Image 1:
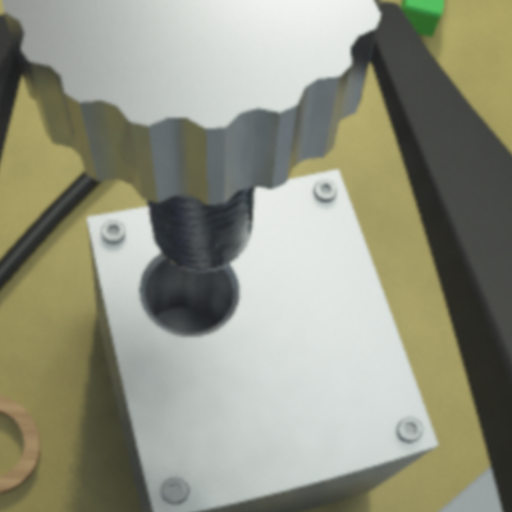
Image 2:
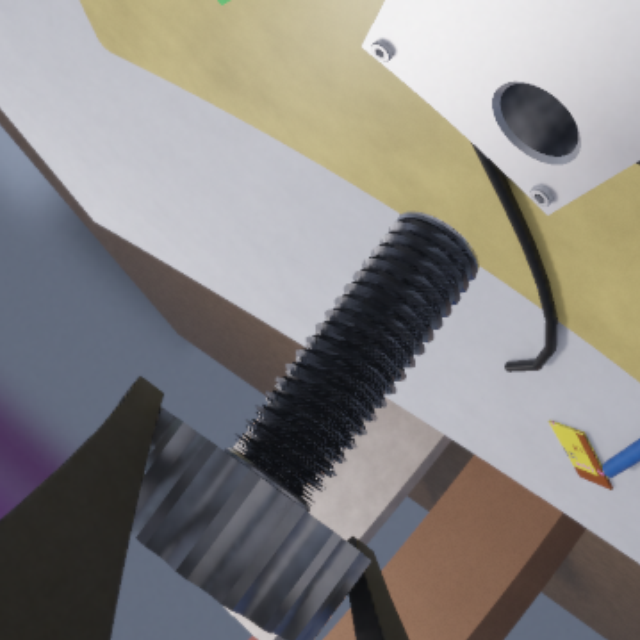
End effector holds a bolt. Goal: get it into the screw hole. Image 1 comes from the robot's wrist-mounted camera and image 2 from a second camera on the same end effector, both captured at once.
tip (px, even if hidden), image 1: (202, 227)
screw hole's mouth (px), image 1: (189, 290)
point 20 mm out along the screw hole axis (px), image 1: (194, 257)
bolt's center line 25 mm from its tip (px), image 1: (199, 165)
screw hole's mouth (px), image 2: (535, 124)
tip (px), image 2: (439, 243)
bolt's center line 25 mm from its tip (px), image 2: (369, 339)
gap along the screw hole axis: 42.5 mm
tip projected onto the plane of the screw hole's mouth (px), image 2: (544, 120)
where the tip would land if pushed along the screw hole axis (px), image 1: (190, 302)

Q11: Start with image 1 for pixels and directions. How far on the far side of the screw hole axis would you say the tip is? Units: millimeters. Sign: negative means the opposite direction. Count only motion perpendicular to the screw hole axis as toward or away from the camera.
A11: -3.1

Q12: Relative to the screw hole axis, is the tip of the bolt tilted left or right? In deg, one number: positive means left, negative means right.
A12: -5

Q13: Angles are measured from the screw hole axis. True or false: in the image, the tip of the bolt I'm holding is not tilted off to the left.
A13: True

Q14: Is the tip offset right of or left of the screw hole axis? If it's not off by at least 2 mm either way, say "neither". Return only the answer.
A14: neither

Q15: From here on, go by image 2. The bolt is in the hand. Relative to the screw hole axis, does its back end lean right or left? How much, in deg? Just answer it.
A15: 5 degrees right
